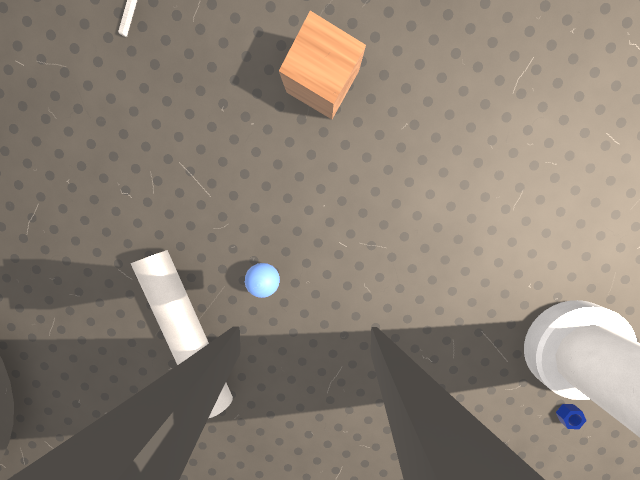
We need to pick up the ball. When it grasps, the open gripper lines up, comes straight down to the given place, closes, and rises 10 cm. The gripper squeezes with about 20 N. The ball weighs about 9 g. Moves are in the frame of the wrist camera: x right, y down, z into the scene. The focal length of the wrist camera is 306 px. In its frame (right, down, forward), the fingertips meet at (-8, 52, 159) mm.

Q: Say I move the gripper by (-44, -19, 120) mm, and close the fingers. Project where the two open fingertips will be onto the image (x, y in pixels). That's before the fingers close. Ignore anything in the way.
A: (226, 275) and (301, 275)

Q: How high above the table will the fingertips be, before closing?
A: 9 mm

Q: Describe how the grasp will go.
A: It's held firmly, and lifts cleanly.

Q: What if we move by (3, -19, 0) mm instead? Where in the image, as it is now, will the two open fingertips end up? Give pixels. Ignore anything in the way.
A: (245, 302) and (375, 303)

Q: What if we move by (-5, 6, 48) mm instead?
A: (251, 325) and (351, 325)

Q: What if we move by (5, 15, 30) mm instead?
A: (261, 348) and (371, 348)

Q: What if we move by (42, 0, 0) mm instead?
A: (320, 339) and (451, 339)
